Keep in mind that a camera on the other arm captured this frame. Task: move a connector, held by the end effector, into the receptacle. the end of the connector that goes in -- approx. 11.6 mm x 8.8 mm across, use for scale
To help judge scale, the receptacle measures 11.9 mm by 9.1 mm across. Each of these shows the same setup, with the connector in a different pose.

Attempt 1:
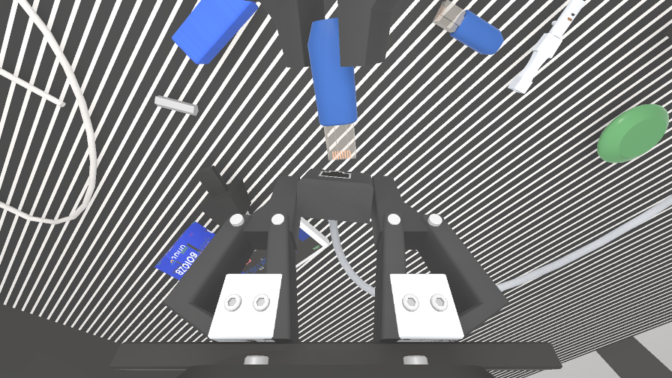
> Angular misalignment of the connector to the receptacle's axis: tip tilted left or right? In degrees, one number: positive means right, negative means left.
10

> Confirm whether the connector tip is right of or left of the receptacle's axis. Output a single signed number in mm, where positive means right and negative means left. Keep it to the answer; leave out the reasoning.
2.6

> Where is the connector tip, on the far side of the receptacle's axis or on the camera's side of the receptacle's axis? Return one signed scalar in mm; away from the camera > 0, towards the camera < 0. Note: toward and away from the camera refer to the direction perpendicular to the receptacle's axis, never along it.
0.8

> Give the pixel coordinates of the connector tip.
(342, 156)

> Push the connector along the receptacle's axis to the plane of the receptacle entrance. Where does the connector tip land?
(341, 174)

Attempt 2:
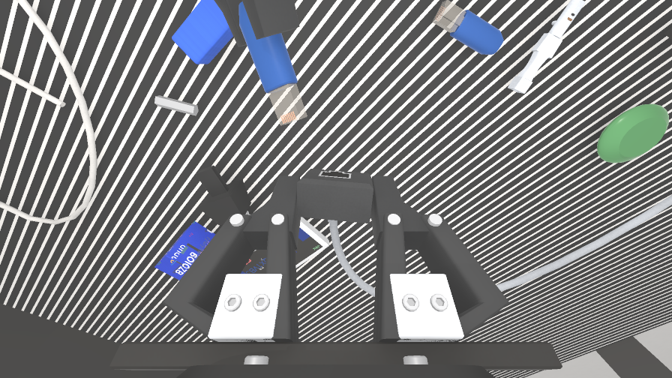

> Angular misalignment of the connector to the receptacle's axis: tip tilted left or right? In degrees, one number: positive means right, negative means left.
21

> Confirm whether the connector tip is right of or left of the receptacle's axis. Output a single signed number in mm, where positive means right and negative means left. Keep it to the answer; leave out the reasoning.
-19.3

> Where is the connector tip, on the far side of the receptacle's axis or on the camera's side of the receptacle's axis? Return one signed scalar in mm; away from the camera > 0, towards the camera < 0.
15.3

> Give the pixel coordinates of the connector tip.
(294, 121)

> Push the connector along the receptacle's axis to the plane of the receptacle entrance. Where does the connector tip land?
(293, 165)

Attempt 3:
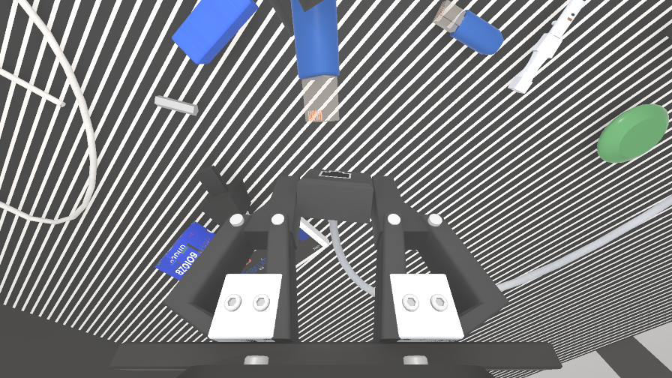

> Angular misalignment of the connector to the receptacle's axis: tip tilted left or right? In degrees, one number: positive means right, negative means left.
7

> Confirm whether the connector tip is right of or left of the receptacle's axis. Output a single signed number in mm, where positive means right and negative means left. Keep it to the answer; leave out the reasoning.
-6.4

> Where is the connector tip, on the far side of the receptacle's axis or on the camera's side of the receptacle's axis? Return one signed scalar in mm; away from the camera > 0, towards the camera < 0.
-7.6

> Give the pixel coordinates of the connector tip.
(322, 121)

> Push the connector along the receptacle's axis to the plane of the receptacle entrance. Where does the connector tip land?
(319, 178)

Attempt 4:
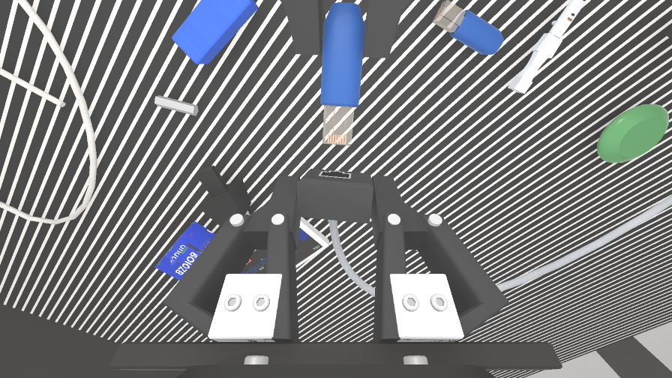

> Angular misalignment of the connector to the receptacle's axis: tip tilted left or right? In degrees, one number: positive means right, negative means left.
0

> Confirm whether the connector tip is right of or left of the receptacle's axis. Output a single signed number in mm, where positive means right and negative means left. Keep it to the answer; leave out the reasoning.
0.0

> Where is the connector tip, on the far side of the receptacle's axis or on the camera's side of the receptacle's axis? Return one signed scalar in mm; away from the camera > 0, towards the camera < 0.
0.0

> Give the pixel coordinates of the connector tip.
(337, 143)

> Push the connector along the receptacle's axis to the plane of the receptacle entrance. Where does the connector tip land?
(335, 174)
